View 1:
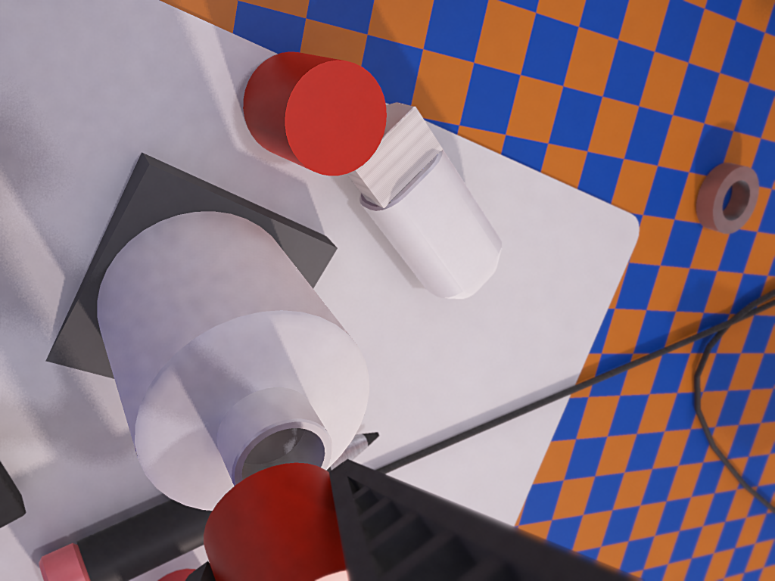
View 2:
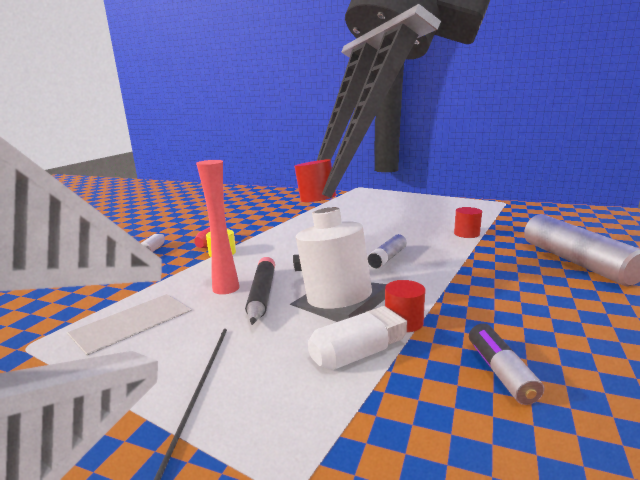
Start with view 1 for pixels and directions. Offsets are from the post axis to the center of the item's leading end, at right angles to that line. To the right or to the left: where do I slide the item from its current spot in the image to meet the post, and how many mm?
To the right, 6 mm
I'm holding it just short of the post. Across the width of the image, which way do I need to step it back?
To the right.
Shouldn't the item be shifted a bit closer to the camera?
Yes
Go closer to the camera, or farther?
Closer.
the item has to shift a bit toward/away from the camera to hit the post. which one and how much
toward, 3 mm
